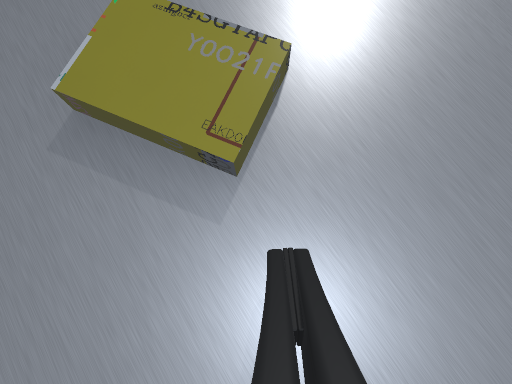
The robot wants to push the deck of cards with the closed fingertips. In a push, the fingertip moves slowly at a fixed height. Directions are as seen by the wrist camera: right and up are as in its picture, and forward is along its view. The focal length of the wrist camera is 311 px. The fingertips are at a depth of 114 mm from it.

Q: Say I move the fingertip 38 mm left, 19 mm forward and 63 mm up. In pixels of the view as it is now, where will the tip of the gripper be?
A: (193, 99)

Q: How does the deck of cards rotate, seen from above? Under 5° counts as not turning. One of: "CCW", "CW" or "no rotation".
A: no rotation
